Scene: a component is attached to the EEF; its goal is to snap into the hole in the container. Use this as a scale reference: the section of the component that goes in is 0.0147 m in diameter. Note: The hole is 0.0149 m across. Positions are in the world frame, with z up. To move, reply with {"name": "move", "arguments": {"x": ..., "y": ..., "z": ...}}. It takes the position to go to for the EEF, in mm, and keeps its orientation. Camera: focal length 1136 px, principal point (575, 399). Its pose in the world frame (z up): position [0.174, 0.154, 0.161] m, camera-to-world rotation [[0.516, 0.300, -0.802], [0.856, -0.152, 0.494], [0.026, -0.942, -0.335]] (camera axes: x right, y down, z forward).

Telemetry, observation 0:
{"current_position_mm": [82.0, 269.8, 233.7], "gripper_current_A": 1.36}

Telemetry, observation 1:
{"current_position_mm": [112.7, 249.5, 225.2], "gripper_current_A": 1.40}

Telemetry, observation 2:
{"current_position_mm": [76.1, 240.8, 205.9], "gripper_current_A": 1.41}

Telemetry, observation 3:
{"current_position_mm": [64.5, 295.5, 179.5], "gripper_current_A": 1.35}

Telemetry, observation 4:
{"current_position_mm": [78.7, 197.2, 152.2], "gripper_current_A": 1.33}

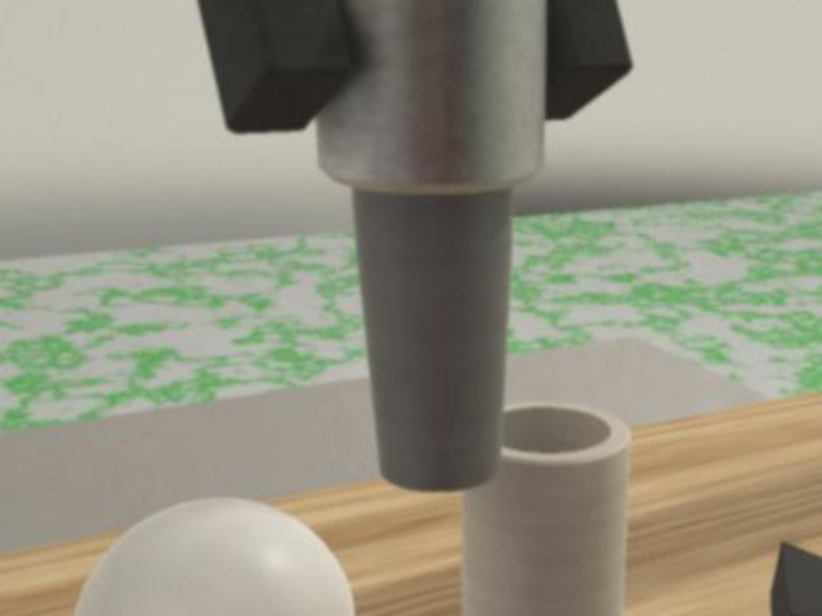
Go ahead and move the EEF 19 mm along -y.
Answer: {"name": "move", "arguments": {"x": 78.7, "y": 178.2, "z": 152.2}}
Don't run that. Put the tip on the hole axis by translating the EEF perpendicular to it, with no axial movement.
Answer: {"name": "move", "arguments": {"x": 71.2, "y": 213.9, "z": 152.2}}
